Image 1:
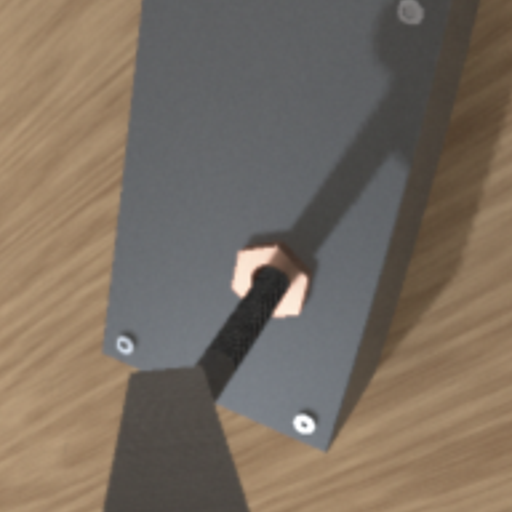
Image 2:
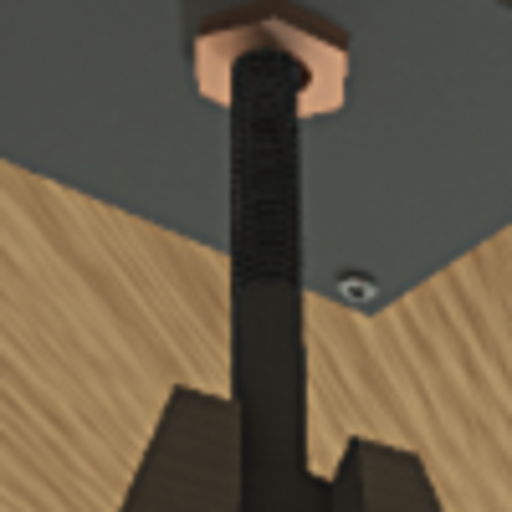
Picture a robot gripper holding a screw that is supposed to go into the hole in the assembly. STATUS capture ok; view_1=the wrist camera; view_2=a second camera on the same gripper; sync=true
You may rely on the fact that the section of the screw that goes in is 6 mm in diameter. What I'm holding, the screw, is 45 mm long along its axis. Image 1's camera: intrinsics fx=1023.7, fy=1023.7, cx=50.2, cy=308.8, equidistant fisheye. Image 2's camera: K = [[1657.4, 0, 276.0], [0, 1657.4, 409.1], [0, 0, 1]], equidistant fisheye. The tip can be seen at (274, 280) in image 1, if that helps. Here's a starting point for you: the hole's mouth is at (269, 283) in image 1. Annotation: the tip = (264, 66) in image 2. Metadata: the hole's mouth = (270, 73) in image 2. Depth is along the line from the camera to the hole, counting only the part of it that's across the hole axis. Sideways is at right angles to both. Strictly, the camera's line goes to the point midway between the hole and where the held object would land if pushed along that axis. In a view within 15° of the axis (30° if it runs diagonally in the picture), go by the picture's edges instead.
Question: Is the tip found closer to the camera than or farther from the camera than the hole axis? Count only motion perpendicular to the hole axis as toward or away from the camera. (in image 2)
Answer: Closer
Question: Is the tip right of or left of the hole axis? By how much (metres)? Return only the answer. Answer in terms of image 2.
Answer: Left, 0.0006 m
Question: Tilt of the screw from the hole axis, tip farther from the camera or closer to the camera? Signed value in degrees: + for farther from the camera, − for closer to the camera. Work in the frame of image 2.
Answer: -2
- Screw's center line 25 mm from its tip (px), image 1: (213, 372)
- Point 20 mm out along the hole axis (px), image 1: (219, 340)
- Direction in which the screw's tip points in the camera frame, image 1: [0.52, -0.58, 0.63]
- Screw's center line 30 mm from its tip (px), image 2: (268, 381)
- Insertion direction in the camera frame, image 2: [0.11, -0.88, 0.46]
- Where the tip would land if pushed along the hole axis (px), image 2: (265, 61)
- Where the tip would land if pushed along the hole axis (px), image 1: (276, 279)
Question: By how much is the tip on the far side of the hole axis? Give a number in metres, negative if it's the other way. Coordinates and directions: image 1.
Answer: -0.0016
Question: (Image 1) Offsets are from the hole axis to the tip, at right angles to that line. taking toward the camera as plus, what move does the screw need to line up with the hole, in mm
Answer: -1.6 mm
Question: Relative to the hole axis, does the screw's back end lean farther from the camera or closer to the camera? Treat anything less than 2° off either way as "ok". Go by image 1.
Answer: Farther
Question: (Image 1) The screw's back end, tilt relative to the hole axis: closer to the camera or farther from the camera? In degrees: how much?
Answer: Farther, 6°
